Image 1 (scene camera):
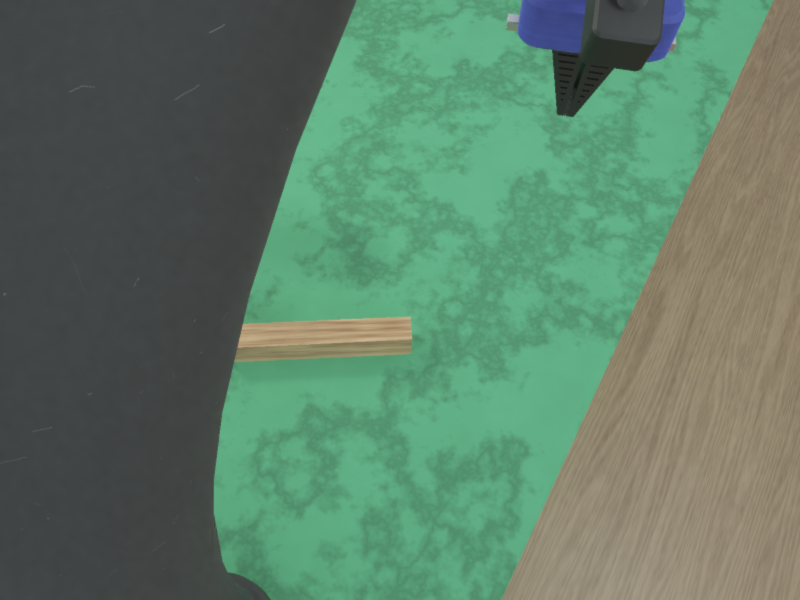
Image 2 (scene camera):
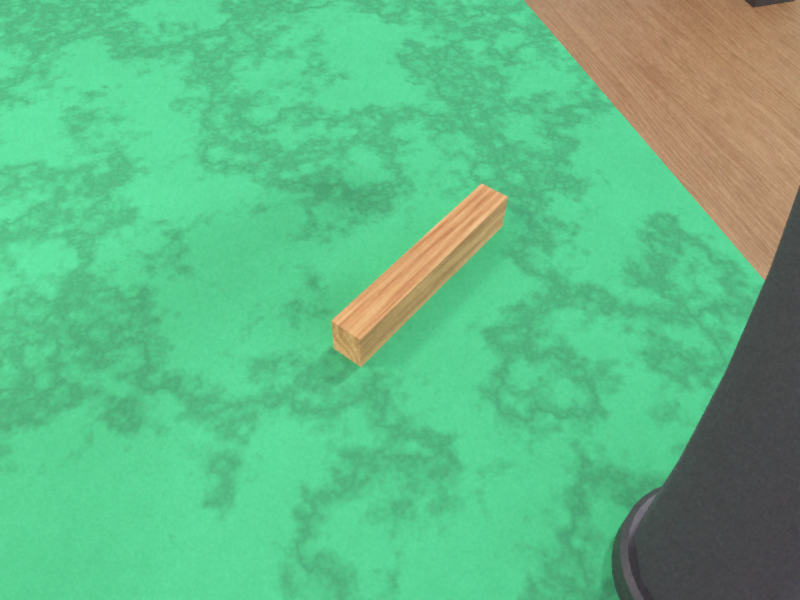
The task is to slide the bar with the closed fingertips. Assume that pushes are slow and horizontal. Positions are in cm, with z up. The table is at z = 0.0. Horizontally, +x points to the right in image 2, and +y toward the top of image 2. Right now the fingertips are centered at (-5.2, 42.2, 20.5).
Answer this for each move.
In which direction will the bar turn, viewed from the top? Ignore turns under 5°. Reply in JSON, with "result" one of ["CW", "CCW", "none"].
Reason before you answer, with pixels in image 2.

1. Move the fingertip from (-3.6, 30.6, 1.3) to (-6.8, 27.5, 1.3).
Center of mass: (425, 268)
Path: (524, 195) to (484, 224)
Looking along the push, its line passes 0.1 cm right of the center of mass.
That leaves almost no lever to turn it.
Answer: {"result": "none"}
